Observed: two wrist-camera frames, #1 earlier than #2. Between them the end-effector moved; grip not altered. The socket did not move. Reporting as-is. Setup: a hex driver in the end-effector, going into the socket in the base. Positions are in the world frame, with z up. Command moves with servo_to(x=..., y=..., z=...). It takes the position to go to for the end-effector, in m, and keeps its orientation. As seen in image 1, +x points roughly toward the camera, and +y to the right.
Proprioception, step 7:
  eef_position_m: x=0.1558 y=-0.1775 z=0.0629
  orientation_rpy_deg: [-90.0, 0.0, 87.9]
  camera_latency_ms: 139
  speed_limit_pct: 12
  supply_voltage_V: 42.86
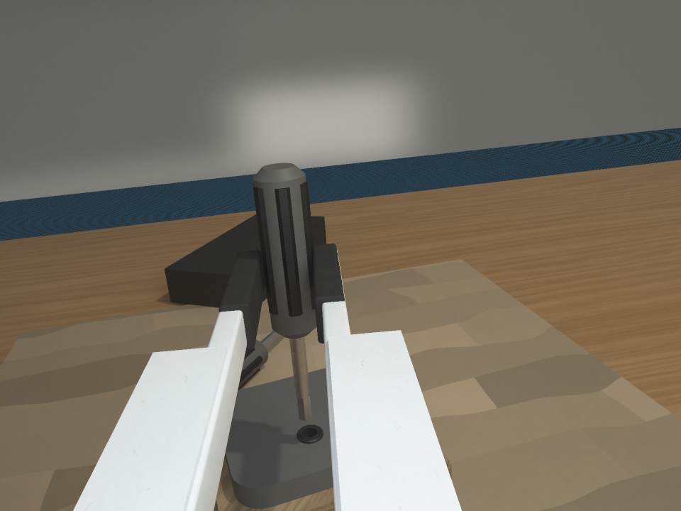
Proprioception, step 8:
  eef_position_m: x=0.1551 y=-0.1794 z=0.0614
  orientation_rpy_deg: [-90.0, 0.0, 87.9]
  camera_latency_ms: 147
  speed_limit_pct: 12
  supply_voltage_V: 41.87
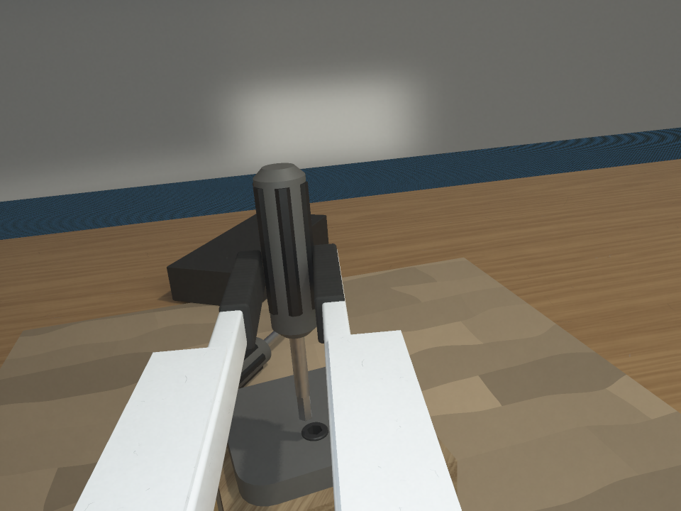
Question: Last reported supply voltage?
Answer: 41.87 V
